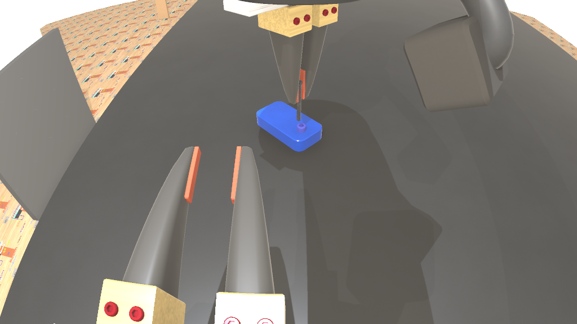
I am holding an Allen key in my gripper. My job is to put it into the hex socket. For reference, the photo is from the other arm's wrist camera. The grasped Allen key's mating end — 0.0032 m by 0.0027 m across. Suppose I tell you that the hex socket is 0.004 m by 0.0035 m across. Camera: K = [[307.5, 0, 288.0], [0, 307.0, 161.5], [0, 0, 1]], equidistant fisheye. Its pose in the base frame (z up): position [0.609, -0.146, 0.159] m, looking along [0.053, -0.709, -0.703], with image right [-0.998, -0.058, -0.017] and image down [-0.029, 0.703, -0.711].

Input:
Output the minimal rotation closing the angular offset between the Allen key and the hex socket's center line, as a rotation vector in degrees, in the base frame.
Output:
[11, 1, 0]
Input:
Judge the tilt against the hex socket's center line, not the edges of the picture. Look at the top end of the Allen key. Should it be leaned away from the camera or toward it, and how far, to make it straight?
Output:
Away from the camera, 11.1 degrees
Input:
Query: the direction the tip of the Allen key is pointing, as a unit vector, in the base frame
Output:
[0.02, -0.19, -0.98]
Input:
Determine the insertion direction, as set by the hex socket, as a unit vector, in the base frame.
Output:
[0.00, 0.00, -1.00]
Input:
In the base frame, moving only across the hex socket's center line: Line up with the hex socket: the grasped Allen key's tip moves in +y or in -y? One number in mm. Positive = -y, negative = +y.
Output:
0.9
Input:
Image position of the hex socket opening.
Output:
x=301, y=125
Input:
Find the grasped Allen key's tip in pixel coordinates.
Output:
x=298, y=119
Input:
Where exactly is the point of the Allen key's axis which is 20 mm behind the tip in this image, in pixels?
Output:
x=299, y=100
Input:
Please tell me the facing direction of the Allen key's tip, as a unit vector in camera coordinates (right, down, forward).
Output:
[0.01, 0.56, 0.83]
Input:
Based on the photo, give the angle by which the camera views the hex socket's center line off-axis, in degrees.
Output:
52.2
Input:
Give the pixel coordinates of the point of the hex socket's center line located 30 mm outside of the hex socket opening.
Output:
x=301, y=91
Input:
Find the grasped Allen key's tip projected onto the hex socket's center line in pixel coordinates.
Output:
x=301, y=119
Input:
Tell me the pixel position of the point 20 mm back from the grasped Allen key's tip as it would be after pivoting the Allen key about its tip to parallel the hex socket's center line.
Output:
x=298, y=97
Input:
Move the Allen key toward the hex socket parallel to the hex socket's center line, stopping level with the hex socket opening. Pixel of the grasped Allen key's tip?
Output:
x=298, y=126
